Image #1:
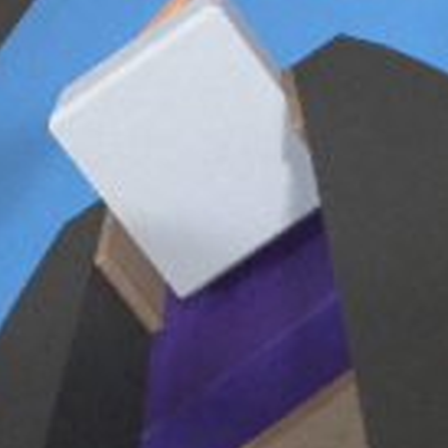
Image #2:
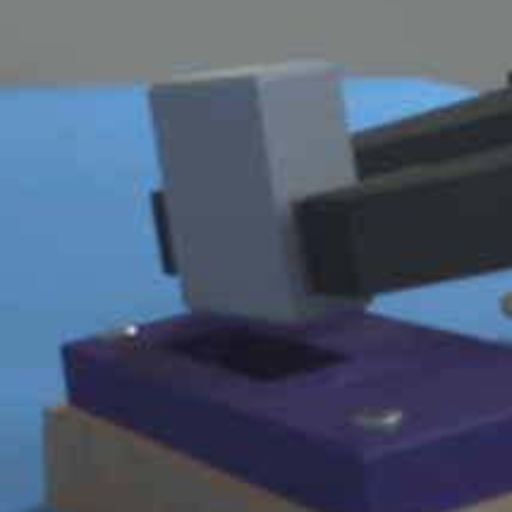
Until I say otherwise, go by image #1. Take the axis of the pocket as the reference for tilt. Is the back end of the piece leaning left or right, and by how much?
Right, 3°
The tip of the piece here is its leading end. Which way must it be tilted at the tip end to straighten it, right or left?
right
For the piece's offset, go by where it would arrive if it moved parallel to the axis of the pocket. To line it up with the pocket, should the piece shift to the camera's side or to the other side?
the other side
